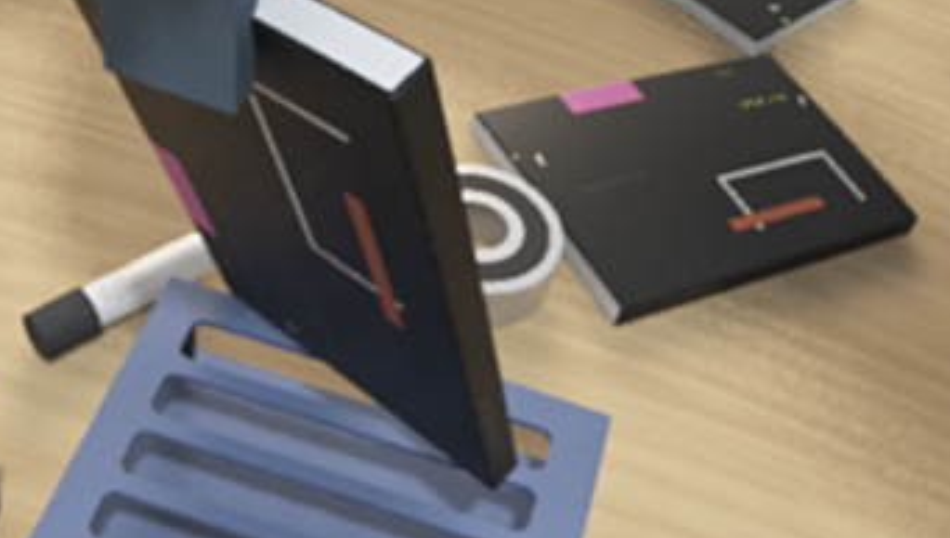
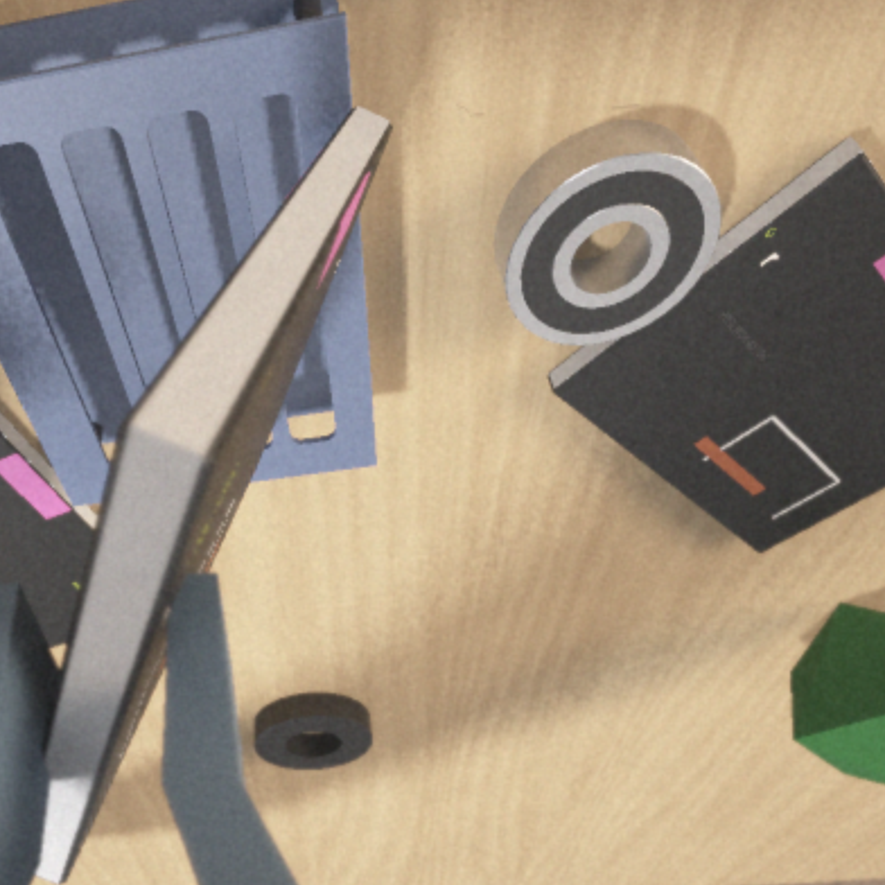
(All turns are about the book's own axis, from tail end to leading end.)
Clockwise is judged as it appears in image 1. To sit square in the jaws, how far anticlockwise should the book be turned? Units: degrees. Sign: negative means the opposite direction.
+22
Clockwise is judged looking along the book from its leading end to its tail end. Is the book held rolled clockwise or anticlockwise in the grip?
anticlockwise
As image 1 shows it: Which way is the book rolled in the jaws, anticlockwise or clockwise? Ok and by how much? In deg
clockwise, 22 degrees
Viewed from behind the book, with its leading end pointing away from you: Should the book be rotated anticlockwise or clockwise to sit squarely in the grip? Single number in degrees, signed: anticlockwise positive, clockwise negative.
+22
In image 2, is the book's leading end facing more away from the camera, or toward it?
away
